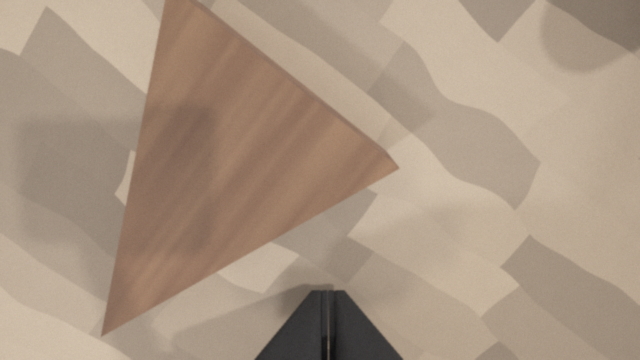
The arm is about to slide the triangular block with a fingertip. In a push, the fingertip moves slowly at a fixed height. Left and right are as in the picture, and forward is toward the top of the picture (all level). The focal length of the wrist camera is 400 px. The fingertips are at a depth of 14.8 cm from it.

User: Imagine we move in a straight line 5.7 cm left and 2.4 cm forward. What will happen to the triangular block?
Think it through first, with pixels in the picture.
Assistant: The push goes from (328, 302) to (169, 241).
In the picture, it goes mostly left.
The center of mass is at (230, 166). Projected to the push's height, it's at (235, 161).
The push's line passes below the center of mass.
Pushing left, below the center of mass, turns it clockwise.
Answer: It slides, and turns clockwise by about 25° (seen from above).
